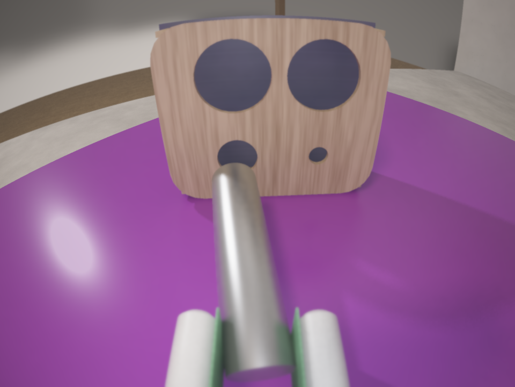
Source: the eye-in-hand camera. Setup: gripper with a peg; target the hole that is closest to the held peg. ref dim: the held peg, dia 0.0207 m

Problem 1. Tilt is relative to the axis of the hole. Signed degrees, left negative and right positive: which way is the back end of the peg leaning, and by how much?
+7°
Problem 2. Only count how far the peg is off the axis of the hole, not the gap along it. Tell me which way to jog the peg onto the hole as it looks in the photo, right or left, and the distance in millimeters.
Right, 1 millimeter
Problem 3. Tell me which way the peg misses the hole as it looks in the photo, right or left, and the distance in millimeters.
Left, 1 millimeter
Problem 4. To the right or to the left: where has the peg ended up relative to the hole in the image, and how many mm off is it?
To the left, 1 mm
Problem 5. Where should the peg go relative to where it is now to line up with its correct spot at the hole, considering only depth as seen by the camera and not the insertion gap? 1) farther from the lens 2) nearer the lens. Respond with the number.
2
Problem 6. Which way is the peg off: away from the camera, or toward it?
away
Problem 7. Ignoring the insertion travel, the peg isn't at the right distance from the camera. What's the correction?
Bring it closer to the camera.
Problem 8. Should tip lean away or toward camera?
away
